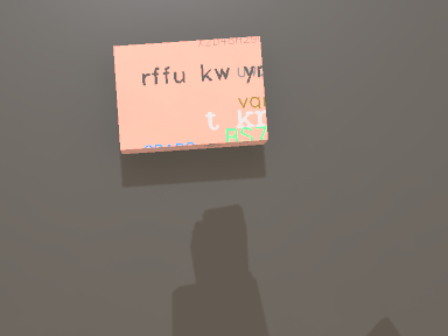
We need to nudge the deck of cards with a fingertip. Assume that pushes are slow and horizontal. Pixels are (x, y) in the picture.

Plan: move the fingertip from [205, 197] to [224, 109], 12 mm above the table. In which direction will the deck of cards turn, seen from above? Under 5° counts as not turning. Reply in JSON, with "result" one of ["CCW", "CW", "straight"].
{"result": "CCW"}

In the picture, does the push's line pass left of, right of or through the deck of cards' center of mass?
Right of it

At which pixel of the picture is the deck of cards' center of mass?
[189, 96]

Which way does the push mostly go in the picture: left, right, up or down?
up
